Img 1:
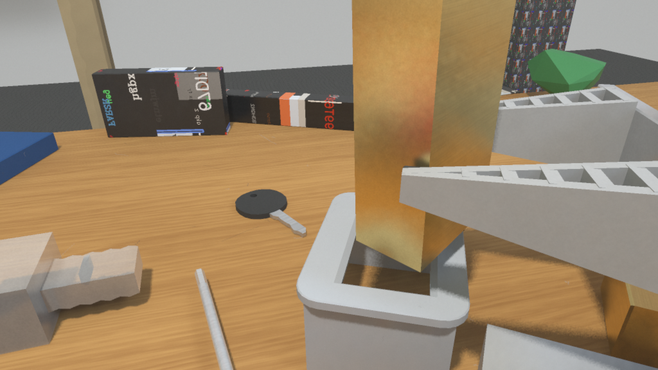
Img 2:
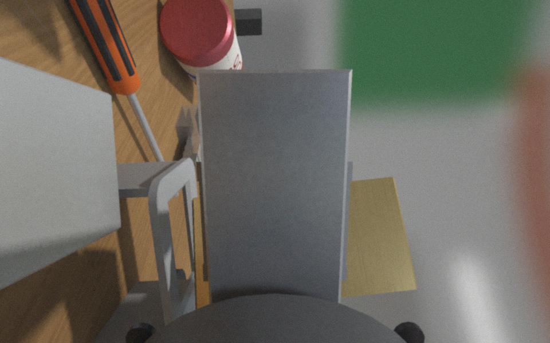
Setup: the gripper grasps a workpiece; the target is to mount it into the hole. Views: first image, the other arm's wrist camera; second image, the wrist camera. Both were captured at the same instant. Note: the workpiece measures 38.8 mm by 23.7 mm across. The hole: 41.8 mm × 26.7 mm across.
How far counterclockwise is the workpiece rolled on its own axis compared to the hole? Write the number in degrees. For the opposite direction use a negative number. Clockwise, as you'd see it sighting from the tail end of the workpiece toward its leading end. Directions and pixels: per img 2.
-29.6
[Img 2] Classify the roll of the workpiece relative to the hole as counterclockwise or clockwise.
Clockwise
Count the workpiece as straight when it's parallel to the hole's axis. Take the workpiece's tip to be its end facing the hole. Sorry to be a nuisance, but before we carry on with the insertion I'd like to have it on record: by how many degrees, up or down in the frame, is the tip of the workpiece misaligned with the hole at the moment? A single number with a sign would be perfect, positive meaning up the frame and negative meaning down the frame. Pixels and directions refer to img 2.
-3.6°
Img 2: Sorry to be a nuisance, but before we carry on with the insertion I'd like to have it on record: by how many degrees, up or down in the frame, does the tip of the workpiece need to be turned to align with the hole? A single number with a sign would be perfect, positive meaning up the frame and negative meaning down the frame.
+3.6°
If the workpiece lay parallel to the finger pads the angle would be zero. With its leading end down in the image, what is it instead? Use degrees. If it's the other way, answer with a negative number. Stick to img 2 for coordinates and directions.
5.5
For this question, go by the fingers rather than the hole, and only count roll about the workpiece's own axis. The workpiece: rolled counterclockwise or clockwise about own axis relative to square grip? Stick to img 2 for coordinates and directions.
Clockwise
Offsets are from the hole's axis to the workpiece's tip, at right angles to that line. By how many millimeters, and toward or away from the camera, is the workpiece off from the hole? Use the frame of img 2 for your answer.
8.0 mm toward the camera.
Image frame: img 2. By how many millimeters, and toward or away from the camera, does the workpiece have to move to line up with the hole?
8.0 mm away from the camera.
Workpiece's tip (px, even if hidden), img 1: (421, 227)
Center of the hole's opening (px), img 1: (391, 245)
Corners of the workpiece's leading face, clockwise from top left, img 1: (359, 242), (422, 193), (478, 214), (419, 271)
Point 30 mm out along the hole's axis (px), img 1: (396, 165)
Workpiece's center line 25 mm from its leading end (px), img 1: (426, 160)
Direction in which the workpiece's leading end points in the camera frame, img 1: [0.05, 0.86, 0.50]
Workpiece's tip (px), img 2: (201, 254)
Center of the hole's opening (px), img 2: (186, 242)
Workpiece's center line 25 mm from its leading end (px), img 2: (266, 246)
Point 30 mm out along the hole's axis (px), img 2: (259, 239)
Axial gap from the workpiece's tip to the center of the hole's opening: 8.1 mm
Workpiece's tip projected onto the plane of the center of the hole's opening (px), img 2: (179, 254)
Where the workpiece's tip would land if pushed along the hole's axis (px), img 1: (418, 247)
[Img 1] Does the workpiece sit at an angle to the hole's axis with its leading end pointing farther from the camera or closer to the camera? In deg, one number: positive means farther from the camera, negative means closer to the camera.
3.4
